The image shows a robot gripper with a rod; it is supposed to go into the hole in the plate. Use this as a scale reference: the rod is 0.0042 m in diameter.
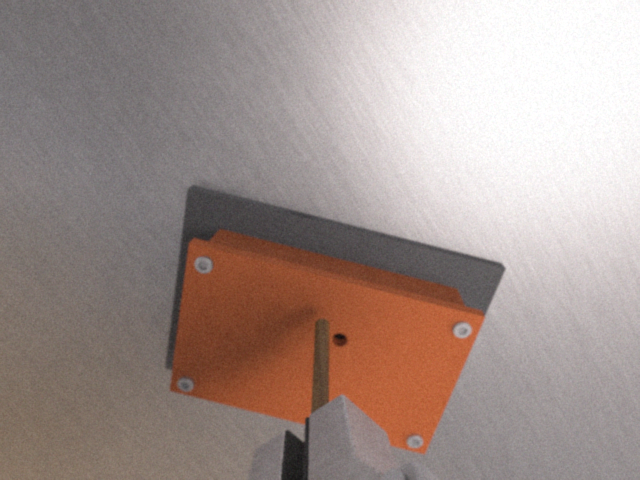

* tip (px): (322,323)
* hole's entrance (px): (339,340)
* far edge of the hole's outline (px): (338,346)
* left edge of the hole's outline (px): (331,339)
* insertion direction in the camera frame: [0.08, -0.36, 0.93]
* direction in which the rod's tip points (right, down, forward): [0.02, -0.53, 0.85]
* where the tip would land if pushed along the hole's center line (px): (323,311)
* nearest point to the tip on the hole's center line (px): (338,353)
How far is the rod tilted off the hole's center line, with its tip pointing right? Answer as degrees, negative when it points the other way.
-4
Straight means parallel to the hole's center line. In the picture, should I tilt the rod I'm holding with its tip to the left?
No
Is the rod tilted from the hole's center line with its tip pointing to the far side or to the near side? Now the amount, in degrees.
near side, 11°
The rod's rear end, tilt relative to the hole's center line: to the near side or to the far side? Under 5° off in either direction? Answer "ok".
far side
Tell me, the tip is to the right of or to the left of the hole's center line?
left
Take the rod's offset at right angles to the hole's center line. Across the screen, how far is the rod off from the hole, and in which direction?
5.7 mm to the left
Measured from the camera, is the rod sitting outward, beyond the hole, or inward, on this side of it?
Inward
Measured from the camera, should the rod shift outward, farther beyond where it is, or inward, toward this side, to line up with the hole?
Outward
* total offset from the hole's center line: 11.3 mm
